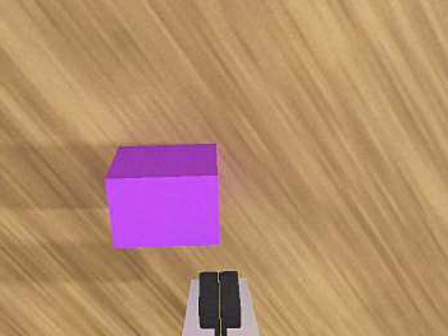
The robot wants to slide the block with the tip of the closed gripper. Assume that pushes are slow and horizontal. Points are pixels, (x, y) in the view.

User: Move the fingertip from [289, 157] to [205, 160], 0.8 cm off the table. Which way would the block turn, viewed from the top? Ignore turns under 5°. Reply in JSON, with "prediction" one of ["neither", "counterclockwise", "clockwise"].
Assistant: {"prediction": "counterclockwise"}
